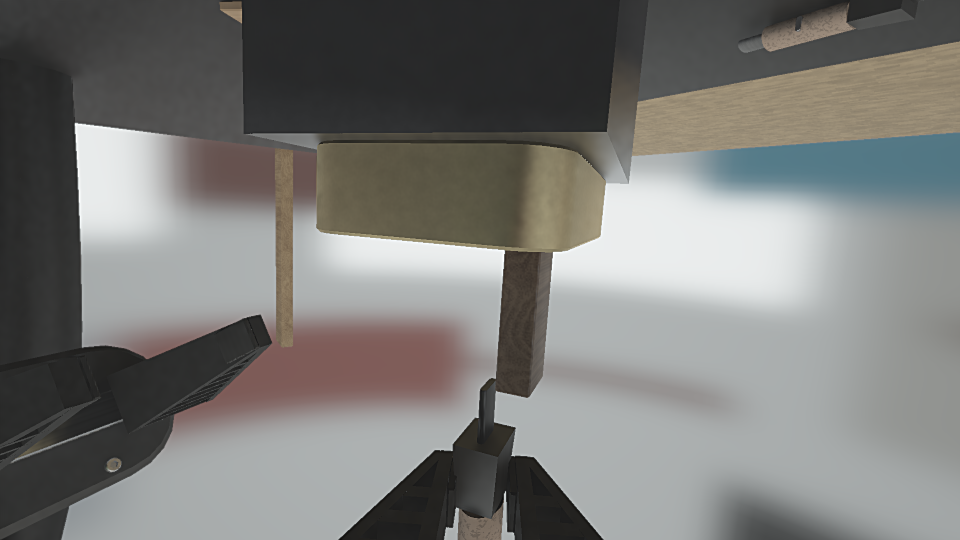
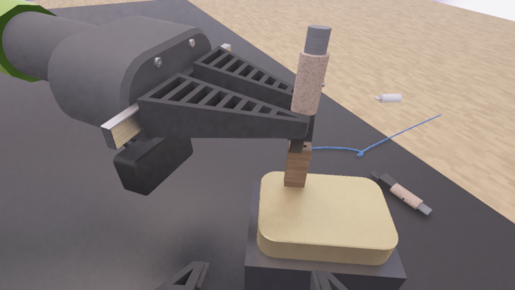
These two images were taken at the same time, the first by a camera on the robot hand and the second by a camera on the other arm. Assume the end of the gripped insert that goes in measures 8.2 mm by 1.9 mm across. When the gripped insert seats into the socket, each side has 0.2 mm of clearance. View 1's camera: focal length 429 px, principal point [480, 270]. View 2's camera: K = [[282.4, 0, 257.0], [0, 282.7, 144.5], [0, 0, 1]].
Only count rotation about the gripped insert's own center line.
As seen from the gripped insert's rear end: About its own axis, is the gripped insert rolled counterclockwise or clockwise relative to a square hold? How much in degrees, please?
counterclockwise, 19.0°

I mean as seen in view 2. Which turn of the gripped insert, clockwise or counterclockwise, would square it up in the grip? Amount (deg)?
clockwise, 19.0°

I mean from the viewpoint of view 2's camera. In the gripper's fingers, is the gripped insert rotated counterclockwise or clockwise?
counterclockwise

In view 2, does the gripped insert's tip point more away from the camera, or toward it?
away
